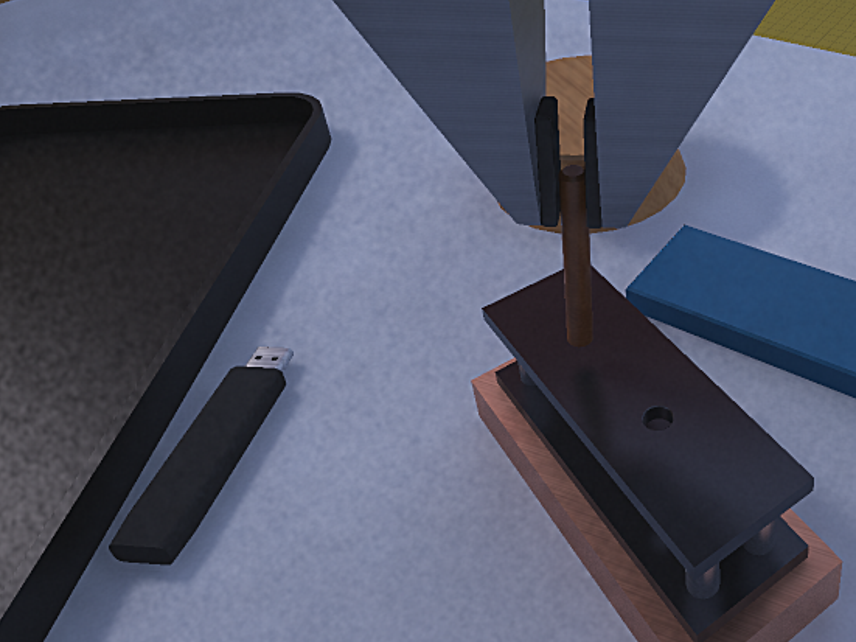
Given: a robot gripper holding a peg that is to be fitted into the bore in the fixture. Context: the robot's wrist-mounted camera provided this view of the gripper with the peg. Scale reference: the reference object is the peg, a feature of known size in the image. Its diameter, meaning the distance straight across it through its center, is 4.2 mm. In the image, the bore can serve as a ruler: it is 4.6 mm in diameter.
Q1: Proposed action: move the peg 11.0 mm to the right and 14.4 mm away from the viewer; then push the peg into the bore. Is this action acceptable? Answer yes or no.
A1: No. That move goes the wrong way. Swing the peg's tail end 4° to the left, pivoting on its bottom. Shift the peg 11.0 mm to the right and 14.4 mm toward the viewer. Then slide it straight in.
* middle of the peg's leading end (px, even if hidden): x=580, y=340
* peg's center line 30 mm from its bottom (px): x=574, y=191
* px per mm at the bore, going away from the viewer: 5.2
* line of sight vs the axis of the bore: 40°
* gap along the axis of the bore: 4.0 mm
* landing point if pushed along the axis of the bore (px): x=582, y=357
